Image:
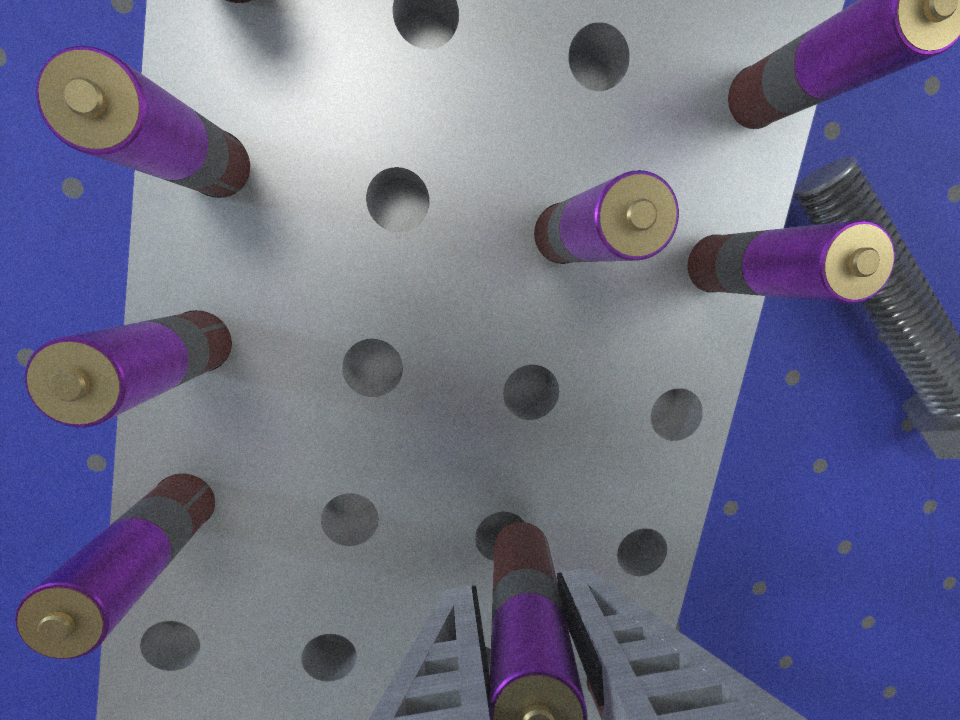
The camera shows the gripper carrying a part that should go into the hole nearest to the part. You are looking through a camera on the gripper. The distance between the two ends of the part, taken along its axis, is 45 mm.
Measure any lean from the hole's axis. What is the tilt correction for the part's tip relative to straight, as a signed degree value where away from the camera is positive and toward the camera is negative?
-10.1°

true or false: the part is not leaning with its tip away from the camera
false

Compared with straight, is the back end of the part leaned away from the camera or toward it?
Toward the camera

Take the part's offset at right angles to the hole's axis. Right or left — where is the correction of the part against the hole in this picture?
Left

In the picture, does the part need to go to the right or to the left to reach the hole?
It needs to go to the left.

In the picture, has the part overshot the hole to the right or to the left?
It has overshot to the right.

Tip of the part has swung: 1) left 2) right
2

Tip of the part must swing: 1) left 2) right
1

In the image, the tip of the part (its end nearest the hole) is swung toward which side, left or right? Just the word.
right
